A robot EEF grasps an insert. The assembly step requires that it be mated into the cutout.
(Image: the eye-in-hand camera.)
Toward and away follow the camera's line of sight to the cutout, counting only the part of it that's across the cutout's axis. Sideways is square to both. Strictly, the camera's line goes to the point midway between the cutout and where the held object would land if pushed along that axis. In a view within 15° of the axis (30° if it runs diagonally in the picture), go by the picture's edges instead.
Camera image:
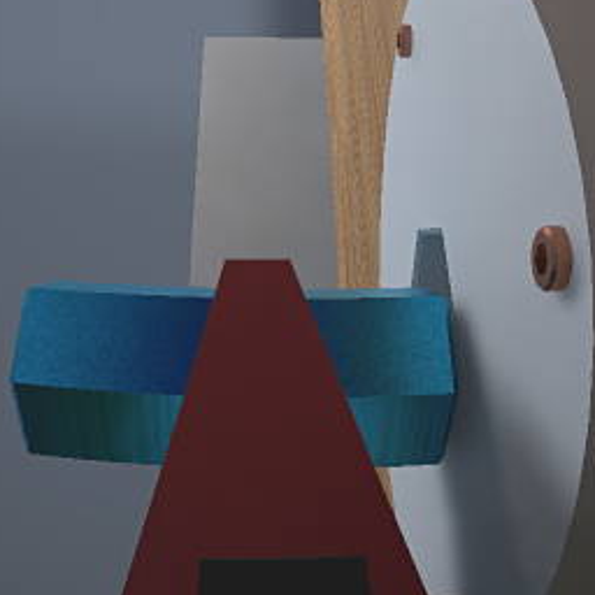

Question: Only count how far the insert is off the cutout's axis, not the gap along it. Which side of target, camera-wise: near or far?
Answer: Near.

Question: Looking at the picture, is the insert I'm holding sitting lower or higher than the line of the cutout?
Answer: lower
